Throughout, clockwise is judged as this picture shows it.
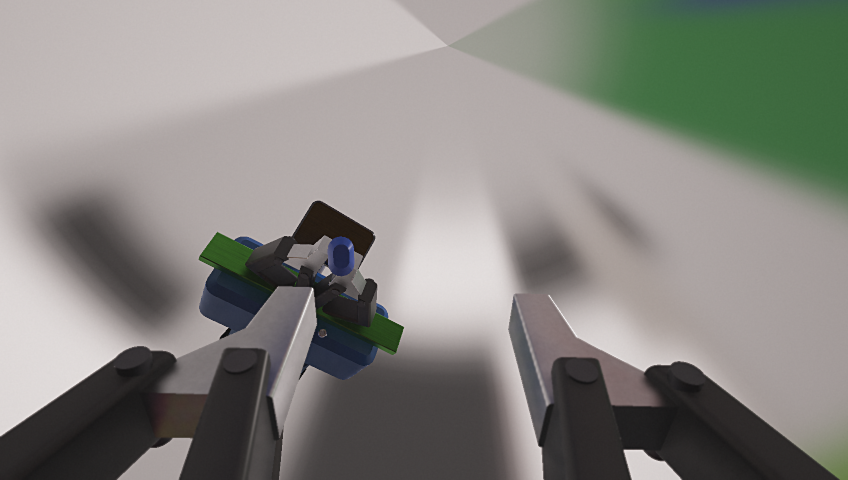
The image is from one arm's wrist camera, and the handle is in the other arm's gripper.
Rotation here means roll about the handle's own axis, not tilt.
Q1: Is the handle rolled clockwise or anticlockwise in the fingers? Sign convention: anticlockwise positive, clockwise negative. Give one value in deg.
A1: 31

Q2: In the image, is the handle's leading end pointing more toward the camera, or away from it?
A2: Toward

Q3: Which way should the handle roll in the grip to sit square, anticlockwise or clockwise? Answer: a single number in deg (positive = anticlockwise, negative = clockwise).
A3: -31
